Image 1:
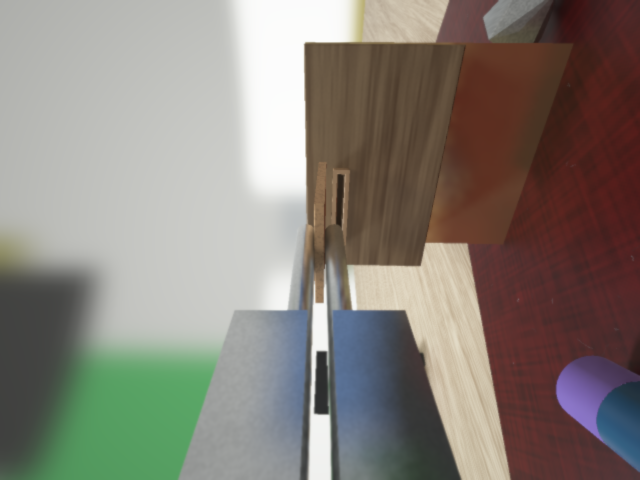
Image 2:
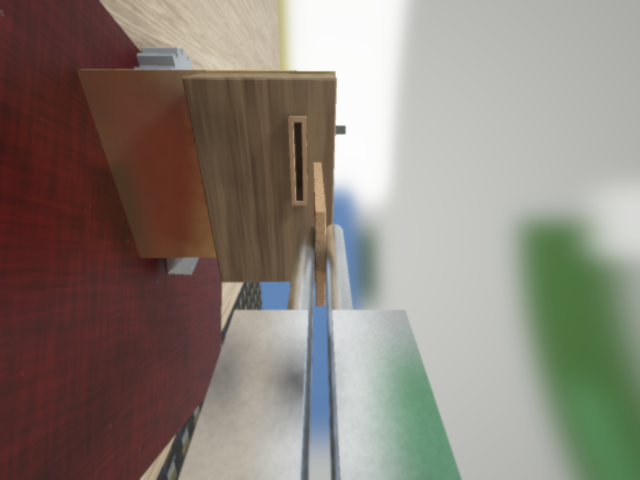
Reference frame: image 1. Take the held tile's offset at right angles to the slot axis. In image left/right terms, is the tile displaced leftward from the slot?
Yes
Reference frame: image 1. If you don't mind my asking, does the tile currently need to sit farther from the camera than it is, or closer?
farther
